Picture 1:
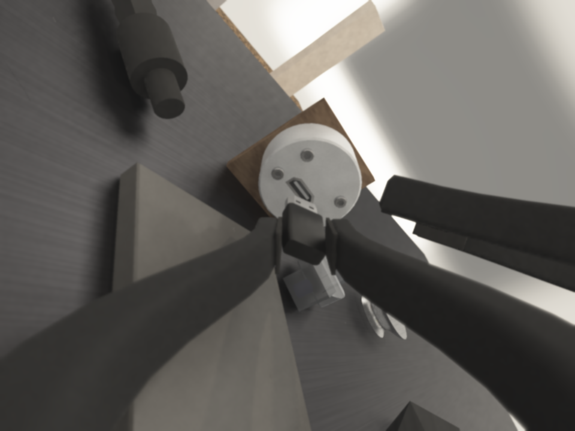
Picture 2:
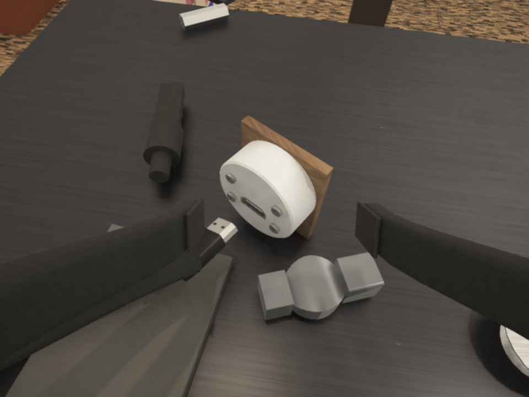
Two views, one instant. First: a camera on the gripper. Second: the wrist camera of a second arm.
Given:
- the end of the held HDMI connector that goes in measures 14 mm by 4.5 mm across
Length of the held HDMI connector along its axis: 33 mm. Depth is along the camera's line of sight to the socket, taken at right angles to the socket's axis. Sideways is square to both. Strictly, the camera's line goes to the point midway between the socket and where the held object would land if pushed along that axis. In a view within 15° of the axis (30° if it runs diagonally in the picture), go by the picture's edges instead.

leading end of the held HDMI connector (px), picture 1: [302, 203]
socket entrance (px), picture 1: [301, 191]
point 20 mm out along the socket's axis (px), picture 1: [302, 214]
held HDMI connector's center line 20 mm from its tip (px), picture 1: [303, 231]
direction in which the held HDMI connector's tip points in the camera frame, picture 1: [0.01, -0.55, 0.84]
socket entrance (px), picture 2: [253, 207]
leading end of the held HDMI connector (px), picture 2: [226, 223]
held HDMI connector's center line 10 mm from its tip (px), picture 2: [212, 236]
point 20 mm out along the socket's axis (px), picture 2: [225, 233]
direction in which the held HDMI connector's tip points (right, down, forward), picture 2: [0.64, -0.61, 0.47]
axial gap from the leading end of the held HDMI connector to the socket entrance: 16.3 mm
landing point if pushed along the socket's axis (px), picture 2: [249, 202]
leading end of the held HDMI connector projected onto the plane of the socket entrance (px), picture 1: [301, 185]
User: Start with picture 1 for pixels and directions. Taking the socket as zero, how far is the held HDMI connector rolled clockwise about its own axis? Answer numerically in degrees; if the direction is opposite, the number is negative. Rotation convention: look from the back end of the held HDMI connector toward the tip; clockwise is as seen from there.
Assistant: -28
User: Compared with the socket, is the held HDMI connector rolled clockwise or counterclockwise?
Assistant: counterclockwise
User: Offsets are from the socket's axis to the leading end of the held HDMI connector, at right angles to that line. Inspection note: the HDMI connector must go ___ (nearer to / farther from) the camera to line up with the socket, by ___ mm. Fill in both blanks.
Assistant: Farther from, 3.1 mm
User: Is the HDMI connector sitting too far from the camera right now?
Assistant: No
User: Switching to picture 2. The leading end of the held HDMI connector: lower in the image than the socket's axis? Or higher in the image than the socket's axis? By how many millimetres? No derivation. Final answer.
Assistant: higher, 3.1 mm
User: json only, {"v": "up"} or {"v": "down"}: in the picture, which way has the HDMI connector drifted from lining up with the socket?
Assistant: {"v": "up"}
